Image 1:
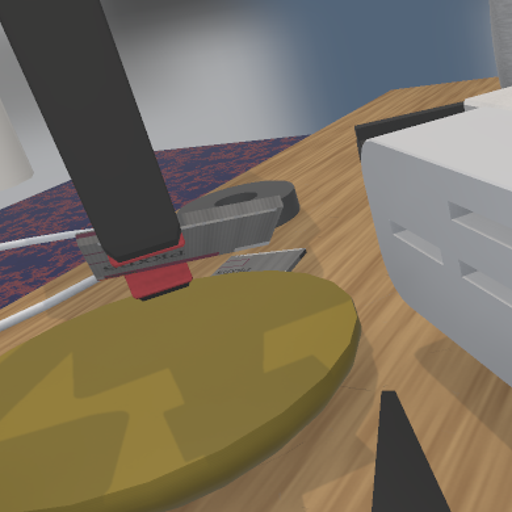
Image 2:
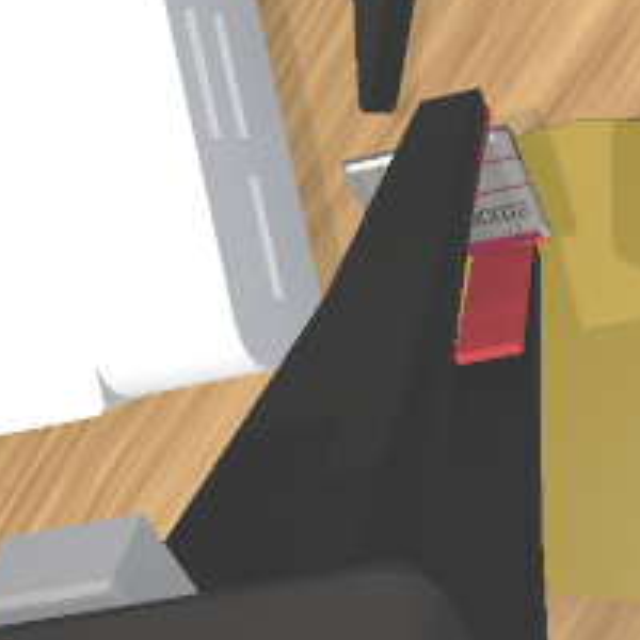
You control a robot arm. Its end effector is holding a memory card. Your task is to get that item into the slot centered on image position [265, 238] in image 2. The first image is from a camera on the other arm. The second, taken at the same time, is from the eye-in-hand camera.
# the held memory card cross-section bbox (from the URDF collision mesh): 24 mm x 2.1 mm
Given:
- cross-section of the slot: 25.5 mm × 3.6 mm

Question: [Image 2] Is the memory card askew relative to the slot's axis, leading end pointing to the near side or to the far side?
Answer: Far side
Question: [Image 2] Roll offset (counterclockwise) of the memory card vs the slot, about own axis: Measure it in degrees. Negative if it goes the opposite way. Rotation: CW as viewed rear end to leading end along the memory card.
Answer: +31
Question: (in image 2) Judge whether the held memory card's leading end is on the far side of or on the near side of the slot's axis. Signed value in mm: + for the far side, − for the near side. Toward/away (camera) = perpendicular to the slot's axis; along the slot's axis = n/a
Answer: -12.7
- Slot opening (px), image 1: (414, 240)
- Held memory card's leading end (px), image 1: (274, 221)
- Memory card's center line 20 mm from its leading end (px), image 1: (161, 244)
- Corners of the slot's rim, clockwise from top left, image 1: (389, 219), (439, 248), (443, 265), (392, 234)
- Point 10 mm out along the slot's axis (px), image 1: (370, 256)
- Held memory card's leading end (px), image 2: (367, 217)
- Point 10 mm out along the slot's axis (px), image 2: (312, 227)
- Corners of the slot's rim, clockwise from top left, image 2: (247, 175), (256, 175), (283, 299), (275, 302)
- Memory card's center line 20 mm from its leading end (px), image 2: (467, 196)
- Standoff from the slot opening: 26.4 mm
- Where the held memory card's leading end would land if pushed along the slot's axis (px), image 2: (235, 245)
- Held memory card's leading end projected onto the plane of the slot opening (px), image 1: (401, 182)
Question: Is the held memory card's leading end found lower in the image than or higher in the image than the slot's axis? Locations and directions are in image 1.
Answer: Higher
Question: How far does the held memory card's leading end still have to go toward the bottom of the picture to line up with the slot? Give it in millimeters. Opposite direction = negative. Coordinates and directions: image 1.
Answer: +12.1
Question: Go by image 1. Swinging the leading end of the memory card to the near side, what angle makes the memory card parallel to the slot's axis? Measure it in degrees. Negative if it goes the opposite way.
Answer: +2
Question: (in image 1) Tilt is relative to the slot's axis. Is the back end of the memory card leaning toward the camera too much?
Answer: Yes
